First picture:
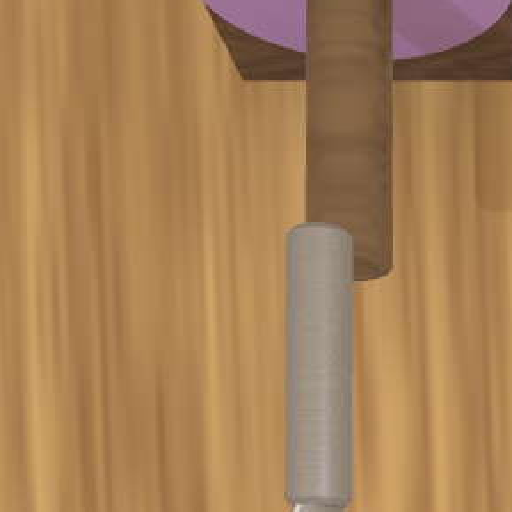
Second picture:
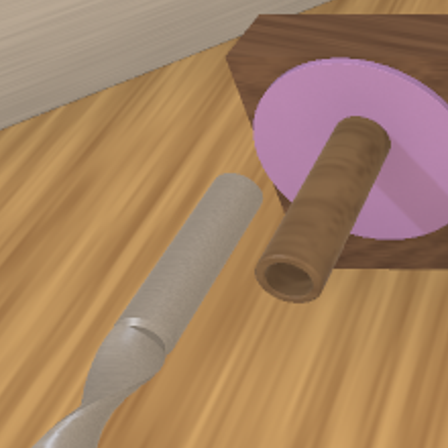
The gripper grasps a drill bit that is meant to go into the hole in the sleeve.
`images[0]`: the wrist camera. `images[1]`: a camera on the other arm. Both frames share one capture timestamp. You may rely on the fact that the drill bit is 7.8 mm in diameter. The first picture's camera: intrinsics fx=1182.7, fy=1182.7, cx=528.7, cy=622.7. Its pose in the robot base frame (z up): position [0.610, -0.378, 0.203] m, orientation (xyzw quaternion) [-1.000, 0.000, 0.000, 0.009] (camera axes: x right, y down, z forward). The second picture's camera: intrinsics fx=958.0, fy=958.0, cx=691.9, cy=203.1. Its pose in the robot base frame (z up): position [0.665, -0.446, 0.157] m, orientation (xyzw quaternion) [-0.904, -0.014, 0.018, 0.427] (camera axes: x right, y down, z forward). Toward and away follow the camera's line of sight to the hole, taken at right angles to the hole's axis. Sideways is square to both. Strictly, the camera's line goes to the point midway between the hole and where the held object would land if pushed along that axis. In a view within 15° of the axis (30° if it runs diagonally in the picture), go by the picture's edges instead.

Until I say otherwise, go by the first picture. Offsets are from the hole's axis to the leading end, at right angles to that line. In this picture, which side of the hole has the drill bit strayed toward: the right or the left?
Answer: It has strayed toward the left.

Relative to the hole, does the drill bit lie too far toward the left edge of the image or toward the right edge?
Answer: It lies too far toward the left edge.

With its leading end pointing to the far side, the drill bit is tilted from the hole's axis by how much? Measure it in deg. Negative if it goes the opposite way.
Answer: 0

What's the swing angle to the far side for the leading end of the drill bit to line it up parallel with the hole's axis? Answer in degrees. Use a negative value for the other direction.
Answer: 0

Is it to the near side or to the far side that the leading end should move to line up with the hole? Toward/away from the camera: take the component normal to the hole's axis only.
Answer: Far side

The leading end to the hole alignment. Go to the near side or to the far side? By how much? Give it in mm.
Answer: Far side, 22.9 mm
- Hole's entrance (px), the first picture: (349, 268)
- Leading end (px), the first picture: (319, 231)
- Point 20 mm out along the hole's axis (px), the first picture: (348, 412)
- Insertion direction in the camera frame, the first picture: [0.00, -1.00, 0.02]
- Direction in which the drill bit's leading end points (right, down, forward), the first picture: [0.00, -1.00, 0.02]
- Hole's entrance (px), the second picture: (288, 281)
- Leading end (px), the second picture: (240, 189)
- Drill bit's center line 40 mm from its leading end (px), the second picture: (113, 383)
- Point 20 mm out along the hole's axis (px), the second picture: (243, 366)
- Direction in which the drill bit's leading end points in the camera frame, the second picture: [0.04, -0.63, 0.77]
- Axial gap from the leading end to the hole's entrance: 2.9 mm
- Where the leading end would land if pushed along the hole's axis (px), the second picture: (247, 178)
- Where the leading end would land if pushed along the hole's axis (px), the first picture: (319, 207)

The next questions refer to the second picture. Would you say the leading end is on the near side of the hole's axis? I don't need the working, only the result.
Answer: Yes

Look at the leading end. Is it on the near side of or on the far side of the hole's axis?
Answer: Near side
